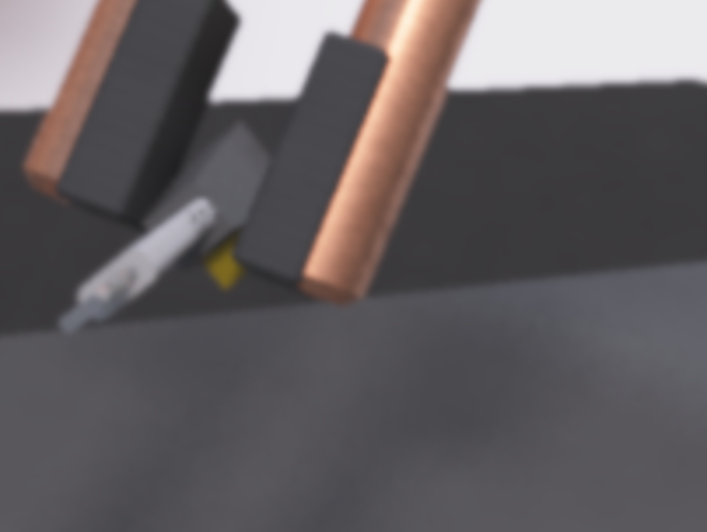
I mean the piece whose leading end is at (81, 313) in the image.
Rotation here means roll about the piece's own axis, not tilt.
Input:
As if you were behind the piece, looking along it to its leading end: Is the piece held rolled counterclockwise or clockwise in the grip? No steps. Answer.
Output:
Counterclockwise

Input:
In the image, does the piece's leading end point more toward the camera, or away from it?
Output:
Toward

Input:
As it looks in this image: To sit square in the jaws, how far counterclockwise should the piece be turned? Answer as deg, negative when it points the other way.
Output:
30.5
